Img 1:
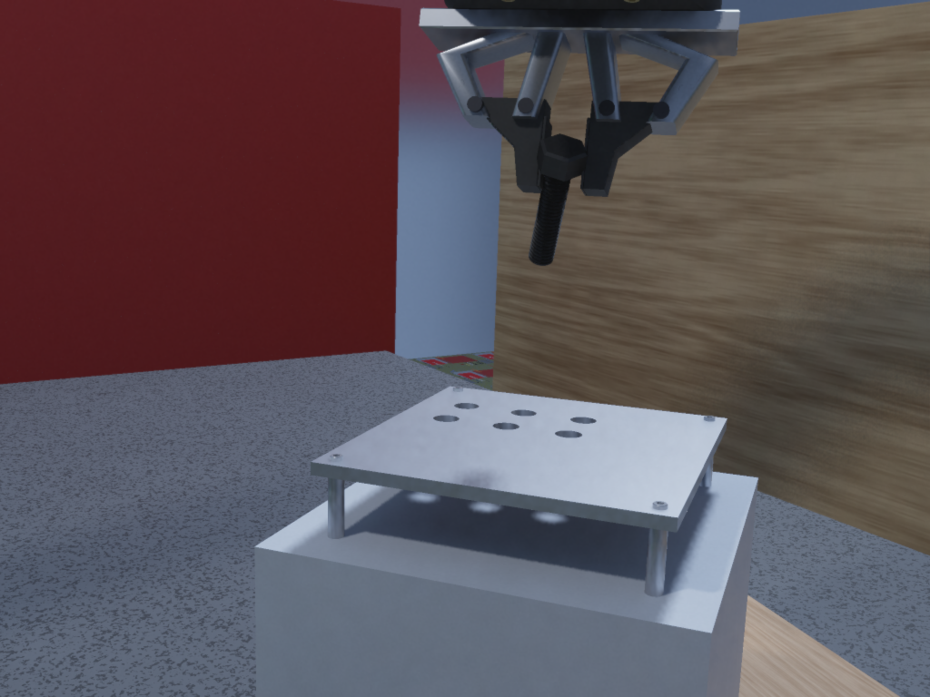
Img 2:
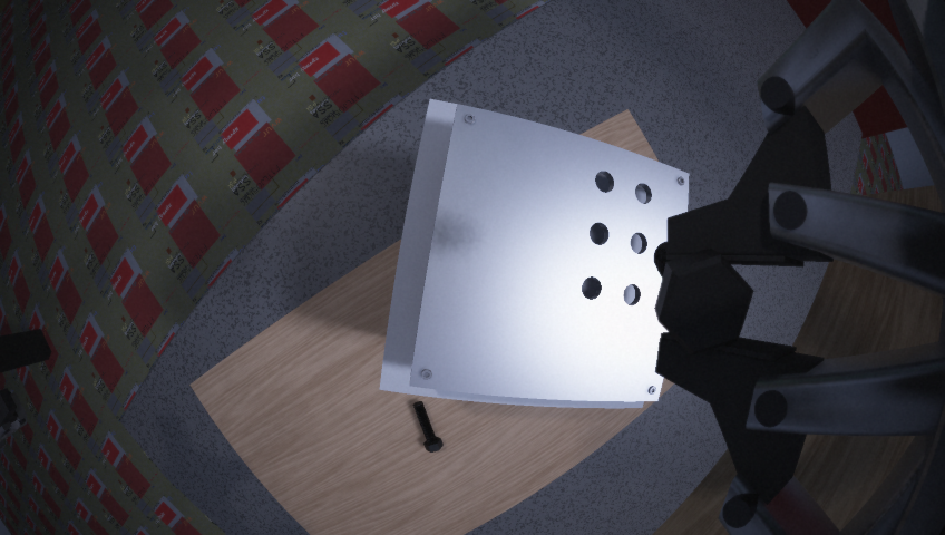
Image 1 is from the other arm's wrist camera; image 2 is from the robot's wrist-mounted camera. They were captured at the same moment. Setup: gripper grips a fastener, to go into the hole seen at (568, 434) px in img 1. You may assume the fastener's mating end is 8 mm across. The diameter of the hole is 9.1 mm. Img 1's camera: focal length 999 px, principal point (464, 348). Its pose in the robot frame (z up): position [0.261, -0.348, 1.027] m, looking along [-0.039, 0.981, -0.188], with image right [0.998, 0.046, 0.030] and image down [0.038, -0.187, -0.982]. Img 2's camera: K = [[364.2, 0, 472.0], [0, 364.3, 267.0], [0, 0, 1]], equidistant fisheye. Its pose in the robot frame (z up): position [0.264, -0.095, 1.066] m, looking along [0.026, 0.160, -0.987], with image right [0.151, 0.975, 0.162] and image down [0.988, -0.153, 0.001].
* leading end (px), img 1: (540, 258)
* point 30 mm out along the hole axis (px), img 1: (573, 344)
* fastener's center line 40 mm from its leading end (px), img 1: (563, 148)
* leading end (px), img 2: (668, 257)
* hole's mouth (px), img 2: (591, 288)
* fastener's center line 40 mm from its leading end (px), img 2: (706, 306)
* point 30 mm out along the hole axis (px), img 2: (635, 293)
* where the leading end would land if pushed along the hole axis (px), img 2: (569, 260)
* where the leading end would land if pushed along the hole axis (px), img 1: (532, 439)
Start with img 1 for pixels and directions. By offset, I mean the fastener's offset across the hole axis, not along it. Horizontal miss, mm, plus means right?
-11.5 mm
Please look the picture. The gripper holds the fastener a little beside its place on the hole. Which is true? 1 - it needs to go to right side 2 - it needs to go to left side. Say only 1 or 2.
1
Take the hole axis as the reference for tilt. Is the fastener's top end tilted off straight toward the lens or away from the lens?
Toward the lens, 33 degrees.
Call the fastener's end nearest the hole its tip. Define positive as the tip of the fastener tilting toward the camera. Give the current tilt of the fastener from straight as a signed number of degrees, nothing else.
-33
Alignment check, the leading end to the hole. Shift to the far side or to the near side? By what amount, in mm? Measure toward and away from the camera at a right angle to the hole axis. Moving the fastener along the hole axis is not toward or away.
far side, 8.4 mm
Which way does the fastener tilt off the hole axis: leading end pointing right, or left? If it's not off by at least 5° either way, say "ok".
left
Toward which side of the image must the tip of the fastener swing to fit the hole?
Right
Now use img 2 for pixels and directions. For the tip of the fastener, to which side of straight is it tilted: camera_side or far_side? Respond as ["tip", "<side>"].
["tip", "far_side"]
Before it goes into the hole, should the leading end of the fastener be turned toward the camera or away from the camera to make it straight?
toward
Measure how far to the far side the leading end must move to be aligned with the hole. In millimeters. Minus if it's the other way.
10.0
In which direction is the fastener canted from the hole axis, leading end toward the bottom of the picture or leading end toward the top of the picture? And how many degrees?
up, 12°
